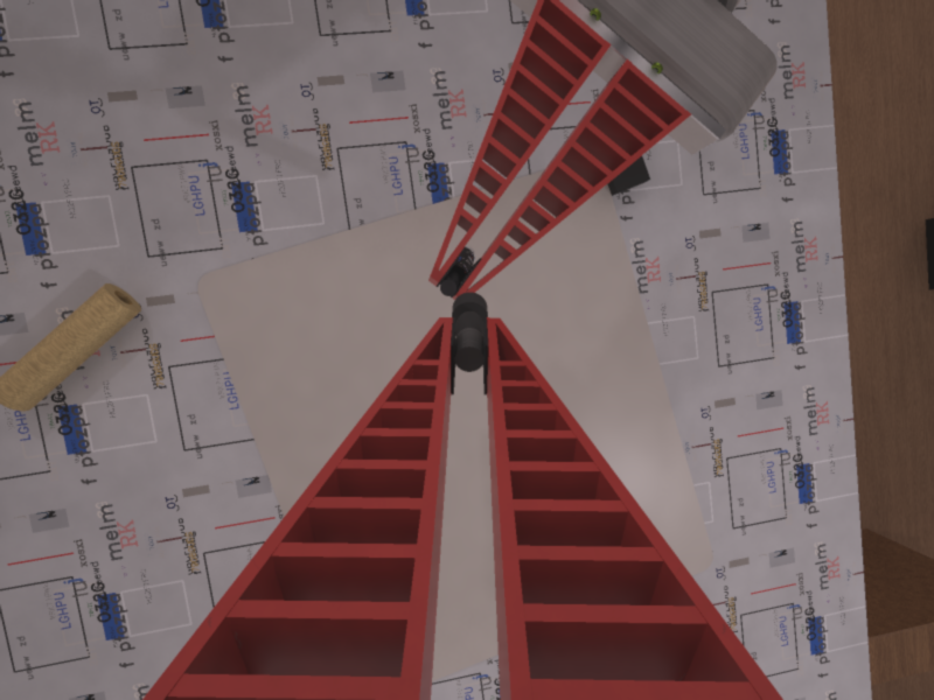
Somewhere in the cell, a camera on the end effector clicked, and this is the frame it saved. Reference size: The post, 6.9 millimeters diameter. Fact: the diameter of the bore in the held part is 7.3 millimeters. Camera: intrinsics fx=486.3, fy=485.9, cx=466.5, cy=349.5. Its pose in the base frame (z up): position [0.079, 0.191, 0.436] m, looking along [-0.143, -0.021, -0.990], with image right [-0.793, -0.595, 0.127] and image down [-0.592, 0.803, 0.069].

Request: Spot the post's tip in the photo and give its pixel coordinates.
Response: (448, 288)
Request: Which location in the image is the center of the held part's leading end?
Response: (470, 307)
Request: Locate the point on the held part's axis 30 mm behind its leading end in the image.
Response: (469, 344)
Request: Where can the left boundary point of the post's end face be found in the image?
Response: (439, 287)
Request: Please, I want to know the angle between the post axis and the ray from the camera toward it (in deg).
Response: 12°
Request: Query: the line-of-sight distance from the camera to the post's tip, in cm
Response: 20.2 cm
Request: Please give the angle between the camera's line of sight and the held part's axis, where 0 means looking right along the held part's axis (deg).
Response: 24°
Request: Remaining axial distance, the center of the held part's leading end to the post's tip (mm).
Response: Hard to tell from nearly end-on: probably 0 to 18 mm. A look from the side would help.
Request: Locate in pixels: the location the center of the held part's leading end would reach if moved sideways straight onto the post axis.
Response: (445, 294)
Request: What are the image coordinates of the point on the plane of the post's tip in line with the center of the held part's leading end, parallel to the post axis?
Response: (471, 301)
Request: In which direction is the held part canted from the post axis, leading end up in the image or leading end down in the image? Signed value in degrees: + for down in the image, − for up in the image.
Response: -11
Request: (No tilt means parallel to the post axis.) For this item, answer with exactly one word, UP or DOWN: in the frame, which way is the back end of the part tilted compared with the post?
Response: DOWN
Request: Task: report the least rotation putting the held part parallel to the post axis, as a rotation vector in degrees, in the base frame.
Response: [7, 9, -3]
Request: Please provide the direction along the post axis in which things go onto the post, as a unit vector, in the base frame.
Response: [0.00, -0.30, -0.95]
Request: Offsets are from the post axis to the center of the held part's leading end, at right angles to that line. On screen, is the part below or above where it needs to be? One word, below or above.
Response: below
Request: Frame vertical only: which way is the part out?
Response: Toward the bottom
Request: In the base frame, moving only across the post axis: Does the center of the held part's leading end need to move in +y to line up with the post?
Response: yes
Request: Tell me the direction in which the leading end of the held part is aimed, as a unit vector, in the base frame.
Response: [0.16, -0.42, -0.89]
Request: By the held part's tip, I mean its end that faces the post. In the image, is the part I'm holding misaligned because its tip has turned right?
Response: No
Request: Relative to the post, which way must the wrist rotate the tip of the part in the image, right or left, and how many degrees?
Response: Right, 3 degrees
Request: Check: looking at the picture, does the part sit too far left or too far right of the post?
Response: Too far right
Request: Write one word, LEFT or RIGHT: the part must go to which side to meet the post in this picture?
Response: LEFT
